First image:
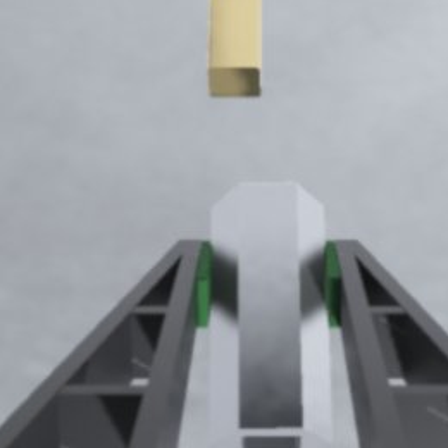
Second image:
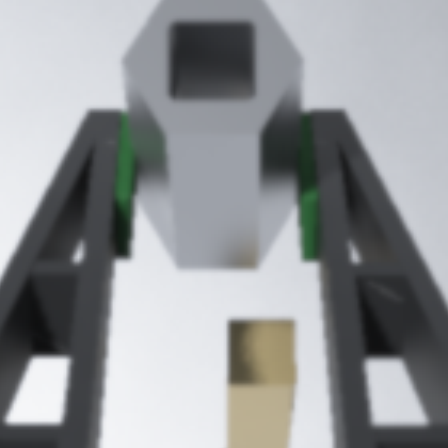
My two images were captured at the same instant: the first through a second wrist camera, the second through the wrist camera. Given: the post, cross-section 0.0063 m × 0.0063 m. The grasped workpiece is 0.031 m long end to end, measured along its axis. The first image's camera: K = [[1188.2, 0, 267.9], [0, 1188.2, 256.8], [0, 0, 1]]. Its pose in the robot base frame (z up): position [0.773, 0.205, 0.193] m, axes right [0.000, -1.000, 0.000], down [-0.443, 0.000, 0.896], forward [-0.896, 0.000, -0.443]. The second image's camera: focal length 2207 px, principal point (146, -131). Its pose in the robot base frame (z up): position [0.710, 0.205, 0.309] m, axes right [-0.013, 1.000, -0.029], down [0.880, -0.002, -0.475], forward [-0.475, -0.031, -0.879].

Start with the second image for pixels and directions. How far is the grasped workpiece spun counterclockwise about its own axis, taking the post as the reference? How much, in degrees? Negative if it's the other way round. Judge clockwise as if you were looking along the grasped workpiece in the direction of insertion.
0
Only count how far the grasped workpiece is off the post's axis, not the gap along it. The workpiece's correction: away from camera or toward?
Toward the camera.
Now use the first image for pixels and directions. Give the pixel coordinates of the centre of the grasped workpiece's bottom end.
(267, 204)
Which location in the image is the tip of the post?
(234, 82)
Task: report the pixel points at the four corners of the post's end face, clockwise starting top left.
(207, 67), (260, 67), (260, 97), (209, 97)
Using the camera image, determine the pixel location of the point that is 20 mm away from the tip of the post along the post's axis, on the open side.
(232, 227)
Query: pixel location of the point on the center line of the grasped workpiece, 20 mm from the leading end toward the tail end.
(269, 354)
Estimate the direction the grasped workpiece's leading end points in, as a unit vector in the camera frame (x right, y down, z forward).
[-0.01, -0.91, 0.42]
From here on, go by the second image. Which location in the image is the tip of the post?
(261, 351)
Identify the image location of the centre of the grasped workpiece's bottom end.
(217, 205)
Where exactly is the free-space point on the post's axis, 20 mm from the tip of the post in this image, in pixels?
(266, 284)
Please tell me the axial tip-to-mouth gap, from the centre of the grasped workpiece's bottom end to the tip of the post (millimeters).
11.5
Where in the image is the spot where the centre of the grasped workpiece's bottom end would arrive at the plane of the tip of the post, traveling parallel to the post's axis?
(217, 247)
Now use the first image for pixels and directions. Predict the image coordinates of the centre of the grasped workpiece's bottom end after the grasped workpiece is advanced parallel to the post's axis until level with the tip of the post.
(267, 126)
